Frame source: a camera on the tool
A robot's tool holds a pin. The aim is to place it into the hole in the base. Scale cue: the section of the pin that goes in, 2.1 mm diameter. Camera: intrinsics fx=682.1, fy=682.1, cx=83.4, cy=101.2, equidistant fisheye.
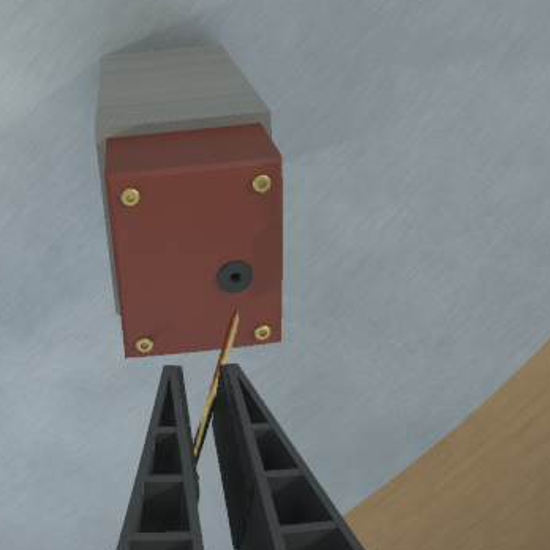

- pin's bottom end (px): (236, 309)
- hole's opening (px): (235, 278)
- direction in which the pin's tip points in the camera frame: [0.35, -0.44, 0.83]
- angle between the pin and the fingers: 21.8 degrees
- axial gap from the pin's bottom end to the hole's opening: 10.3 mm
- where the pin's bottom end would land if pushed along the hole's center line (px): (230, 287)
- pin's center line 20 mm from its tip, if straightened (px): (250, 360)
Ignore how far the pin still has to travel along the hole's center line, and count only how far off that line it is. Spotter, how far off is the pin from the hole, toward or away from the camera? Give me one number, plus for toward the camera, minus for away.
-2.1 mm
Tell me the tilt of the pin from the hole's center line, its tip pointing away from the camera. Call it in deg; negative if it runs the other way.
-5.1
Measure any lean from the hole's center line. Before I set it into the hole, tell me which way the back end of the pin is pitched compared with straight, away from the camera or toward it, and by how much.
Away from the camera by 5.1°
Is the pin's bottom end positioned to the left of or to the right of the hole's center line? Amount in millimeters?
1.7 mm left
